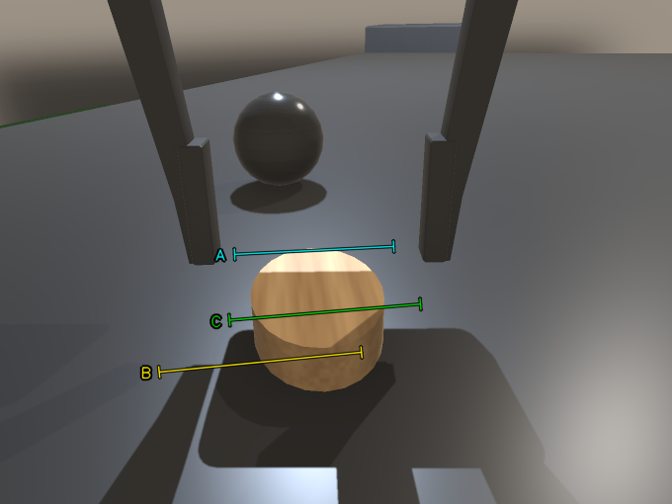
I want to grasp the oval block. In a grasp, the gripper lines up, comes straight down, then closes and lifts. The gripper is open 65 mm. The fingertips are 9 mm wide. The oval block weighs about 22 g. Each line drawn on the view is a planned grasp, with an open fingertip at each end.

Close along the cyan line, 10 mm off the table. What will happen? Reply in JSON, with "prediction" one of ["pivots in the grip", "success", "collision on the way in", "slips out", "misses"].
{"prediction": "misses"}
